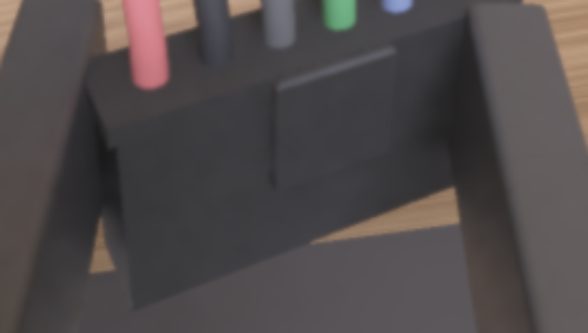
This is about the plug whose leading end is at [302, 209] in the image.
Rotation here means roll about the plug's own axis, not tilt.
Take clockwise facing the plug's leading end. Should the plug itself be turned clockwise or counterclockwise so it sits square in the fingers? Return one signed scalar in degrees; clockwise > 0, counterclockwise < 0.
-26.2

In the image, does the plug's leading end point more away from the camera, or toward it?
Away

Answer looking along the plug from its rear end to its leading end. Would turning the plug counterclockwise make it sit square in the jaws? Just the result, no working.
No
